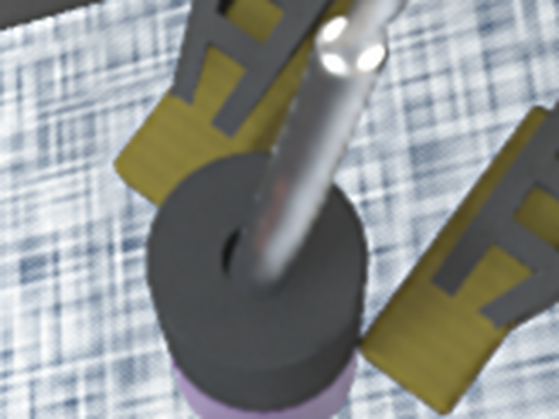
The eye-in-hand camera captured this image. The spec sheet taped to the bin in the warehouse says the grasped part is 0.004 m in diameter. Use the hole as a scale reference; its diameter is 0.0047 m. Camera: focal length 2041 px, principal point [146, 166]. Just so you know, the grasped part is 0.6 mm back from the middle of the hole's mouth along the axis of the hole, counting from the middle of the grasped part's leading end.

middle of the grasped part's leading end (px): [256, 276]
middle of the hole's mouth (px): [256, 257]
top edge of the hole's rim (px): [255, 223]
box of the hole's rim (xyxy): [220, 223, 291, 291]
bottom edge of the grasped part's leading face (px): [258, 303]
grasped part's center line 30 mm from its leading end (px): [362, 23]
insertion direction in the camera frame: [0.07, 0.29, 0.95]
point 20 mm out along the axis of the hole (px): [248, 171]
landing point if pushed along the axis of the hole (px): [257, 278]
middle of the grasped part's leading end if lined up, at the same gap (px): [255, 255]

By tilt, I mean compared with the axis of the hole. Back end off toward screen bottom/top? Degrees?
Toward screen top, 13°

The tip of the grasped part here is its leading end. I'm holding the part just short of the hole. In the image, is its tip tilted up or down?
Down

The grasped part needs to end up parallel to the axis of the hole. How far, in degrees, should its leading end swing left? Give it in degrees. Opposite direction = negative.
-12

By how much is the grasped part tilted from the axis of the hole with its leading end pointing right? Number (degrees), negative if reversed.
-12

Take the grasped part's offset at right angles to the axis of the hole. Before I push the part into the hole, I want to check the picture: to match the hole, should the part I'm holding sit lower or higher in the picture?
higher

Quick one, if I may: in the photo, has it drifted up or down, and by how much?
Down, 1 mm
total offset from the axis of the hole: 1 mm
